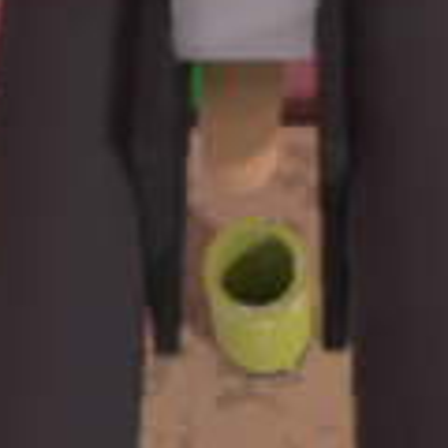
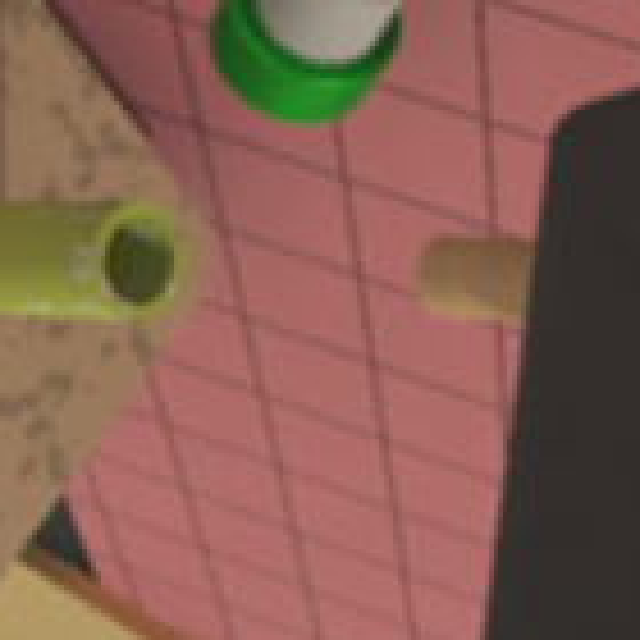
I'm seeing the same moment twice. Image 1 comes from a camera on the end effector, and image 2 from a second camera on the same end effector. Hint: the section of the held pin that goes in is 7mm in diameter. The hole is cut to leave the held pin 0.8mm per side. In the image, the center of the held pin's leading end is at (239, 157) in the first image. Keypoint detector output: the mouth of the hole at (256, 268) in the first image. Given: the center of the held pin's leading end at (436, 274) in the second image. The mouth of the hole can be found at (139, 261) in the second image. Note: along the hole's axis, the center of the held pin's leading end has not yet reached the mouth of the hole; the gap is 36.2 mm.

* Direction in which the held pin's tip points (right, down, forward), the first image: [-0.04, 0.46, 0.89]
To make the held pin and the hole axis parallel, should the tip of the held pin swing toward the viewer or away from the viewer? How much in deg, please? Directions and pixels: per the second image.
2° away
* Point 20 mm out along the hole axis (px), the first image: (248, 208)
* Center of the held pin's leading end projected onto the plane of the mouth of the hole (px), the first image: (254, 273)
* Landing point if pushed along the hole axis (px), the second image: (135, 264)
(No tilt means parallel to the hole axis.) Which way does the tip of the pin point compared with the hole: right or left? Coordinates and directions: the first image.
Left
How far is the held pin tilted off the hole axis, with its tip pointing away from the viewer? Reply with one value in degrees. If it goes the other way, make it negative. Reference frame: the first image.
0
